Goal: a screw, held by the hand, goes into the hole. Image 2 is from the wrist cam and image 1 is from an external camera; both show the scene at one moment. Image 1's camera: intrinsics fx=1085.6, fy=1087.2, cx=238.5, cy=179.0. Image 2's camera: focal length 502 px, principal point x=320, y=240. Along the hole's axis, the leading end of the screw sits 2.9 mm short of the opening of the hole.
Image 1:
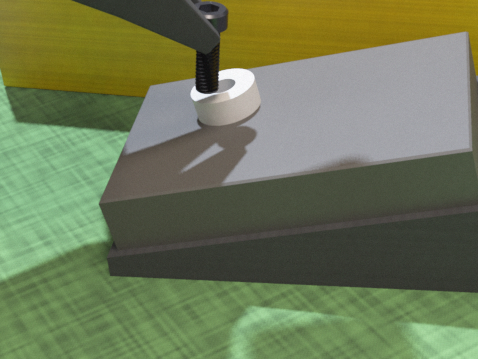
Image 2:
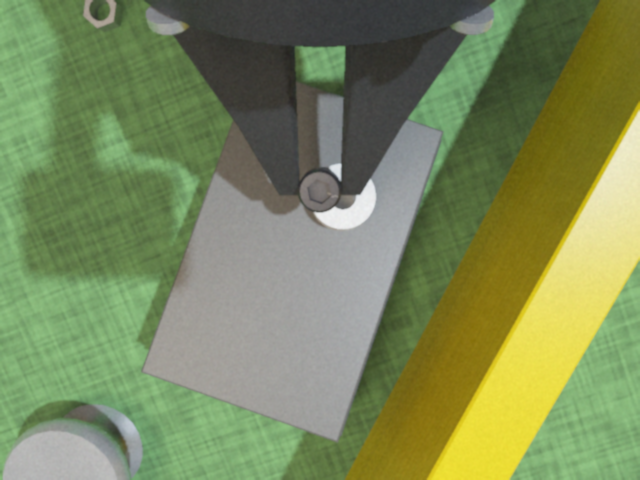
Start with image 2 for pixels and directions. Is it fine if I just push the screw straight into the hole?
No. Swing the screw's back end 2.9° to the right and 17.6° toward the top of the picture, pivoting on its tip. Move the screw 4.9 mm to the right and 4.0 mm toward the bottom of the picture. Then guide it straight in.
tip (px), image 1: x=206, y=89
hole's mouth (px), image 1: x=222, y=85
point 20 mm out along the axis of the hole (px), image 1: x=199, y=15
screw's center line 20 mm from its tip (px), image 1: x=208, y=15
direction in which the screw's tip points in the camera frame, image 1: [-0.04, 0.84, 0.54]
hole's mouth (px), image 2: x=342, y=196
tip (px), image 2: x=323, y=178
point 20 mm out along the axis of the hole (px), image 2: x=347, y=182
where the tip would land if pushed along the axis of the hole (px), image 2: x=323, y=180
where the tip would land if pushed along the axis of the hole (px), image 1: x=210, y=99

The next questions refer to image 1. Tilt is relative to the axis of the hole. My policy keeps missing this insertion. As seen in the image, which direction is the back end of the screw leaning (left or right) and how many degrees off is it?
Right, 17.7 degrees

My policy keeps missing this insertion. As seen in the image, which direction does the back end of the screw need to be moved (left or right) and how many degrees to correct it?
Left, 17.7 degrees
